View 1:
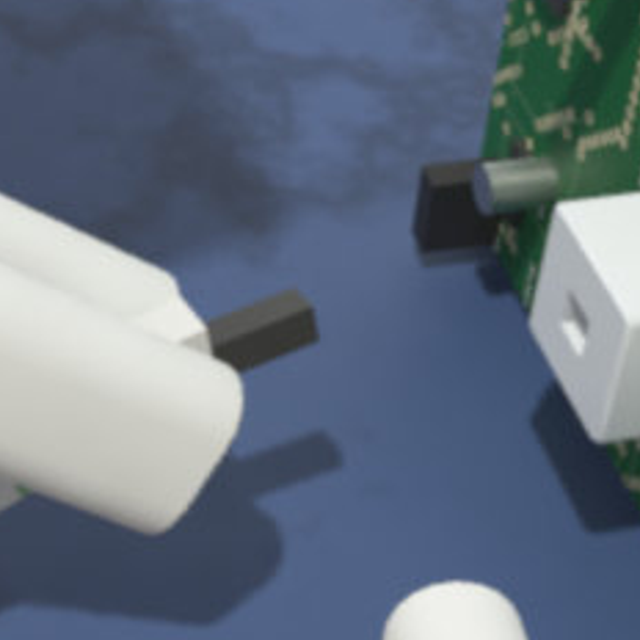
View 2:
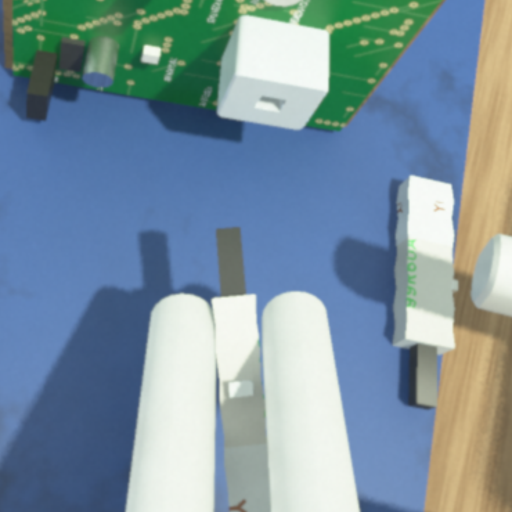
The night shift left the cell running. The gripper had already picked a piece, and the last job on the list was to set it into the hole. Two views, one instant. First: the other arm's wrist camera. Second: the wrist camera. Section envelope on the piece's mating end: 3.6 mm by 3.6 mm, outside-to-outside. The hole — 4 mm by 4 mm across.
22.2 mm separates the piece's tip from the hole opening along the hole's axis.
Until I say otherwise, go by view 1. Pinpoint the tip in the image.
(307, 313)

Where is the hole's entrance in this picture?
(574, 322)

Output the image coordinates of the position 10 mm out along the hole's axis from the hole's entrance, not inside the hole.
(464, 338)

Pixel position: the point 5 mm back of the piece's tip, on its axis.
(255, 334)

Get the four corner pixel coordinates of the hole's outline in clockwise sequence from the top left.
(569, 289), (588, 322), (580, 356), (561, 323)

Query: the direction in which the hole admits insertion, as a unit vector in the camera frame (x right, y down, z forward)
[0.98, -0.11, 0.18]

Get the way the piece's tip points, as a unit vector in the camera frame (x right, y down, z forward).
[0.91, -0.33, 0.25]

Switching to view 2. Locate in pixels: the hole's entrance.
(270, 103)

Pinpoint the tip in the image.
(228, 229)

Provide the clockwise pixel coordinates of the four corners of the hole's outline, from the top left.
(261, 96), (285, 100), (279, 111), (255, 107)

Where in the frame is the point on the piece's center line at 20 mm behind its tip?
(240, 374)

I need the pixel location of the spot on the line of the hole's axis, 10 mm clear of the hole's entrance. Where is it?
(267, 159)

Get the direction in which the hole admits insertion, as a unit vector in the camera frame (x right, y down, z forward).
[0.07, -0.85, 0.53]

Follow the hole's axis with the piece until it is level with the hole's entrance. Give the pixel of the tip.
(238, 98)

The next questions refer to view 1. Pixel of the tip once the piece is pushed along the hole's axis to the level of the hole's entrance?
(550, 280)

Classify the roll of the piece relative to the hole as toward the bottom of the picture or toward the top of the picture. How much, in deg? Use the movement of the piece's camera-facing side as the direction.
13.6 deg up

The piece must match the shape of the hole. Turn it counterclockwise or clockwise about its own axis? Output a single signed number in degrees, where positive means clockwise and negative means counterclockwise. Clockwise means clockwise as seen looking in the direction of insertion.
+13.6

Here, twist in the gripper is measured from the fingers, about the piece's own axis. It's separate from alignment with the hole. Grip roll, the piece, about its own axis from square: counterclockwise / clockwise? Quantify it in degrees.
0.2 deg counterclockwise

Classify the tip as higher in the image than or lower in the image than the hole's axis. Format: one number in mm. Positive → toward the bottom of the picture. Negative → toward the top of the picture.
-3.8

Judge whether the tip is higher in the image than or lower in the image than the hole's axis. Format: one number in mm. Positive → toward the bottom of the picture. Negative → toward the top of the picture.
-3.8

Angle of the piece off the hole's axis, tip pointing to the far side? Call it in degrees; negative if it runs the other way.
+2.0

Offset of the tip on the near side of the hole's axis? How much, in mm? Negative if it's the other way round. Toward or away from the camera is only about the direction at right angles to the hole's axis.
-3.7

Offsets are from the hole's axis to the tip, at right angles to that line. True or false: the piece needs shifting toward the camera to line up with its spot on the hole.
True
